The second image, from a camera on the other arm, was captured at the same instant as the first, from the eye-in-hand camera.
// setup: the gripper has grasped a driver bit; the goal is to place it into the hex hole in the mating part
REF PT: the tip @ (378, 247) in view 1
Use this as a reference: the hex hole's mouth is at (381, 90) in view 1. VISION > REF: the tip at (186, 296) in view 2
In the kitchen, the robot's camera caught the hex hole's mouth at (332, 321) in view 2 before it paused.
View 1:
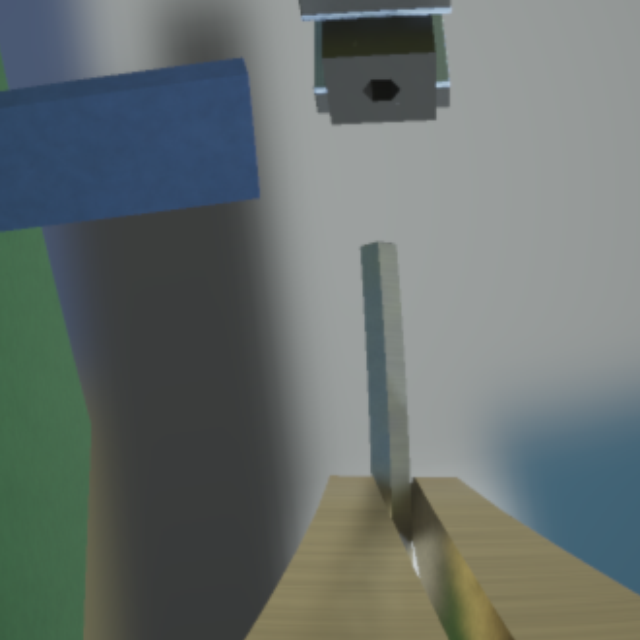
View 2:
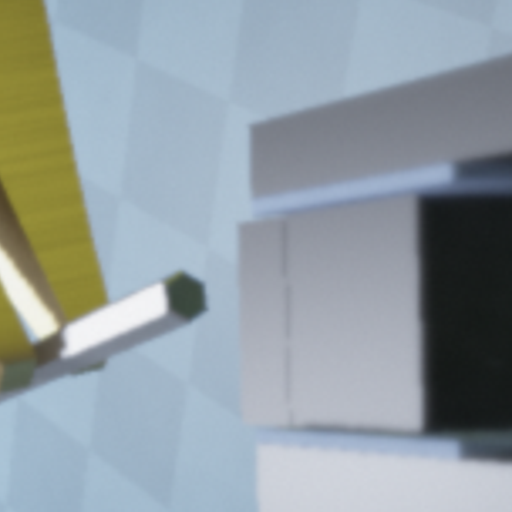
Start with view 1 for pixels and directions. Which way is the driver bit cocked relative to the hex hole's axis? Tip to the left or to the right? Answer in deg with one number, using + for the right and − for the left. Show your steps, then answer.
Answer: Tip at (378, 247)
30 mm back along its center line: (391, 495)
If it were straight, that would be at (375, 487)
The difference has a component of 15.6 px to the right
At about 8.97 px/mm, that's 15.6 / 8.97 = 1.7 mm
Its tail end leans asin(1.7 / 30) = 3° that way, so its tip points to the left
=> -3
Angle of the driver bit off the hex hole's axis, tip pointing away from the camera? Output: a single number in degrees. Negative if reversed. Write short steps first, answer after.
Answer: If it were straight, the driver bit would be seen about 60° from end-on
It's seen about 70° from end-on
Its tail end leans 70 - 60 = 10° further from the camera, so its tip points nearer to the camera
=> -10
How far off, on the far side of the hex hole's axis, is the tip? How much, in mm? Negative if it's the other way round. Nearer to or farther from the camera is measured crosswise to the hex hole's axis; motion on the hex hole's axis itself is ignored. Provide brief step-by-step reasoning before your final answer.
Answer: View 1: tip at (378, 247), hex hole at (381, 90)
View 2: tip at (186, 296), hex hole at (332, 321)
Let g be the gap along the axis, d the offset away from view 1's camera, and s the offset to the right in view 1
s ≈ -1.0 mm
In view 1 it looks 19.0 mm out along the axis: 0.77 g + 0.64 d = 19.0
In view 2 it looks -2.8 mm across the axis (down is positive): 1.0 d = -2.8
Solving: g = 27.0 mm, d = -2.8 mm
=> -2.8
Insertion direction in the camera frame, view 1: [0.12, -0.83, 0.54]
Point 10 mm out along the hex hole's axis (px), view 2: (269, 324)
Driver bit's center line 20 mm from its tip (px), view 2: (91, 338)
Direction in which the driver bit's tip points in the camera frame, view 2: [0.38, -0.18, -0.91]
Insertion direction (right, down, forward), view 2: [0.34, 0.00, -0.94]
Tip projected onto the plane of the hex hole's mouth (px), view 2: (342, 282)
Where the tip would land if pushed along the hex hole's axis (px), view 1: (373, 77)
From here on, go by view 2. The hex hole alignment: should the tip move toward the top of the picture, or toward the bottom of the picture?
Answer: Down
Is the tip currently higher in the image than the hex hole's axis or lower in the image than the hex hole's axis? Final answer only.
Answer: Higher
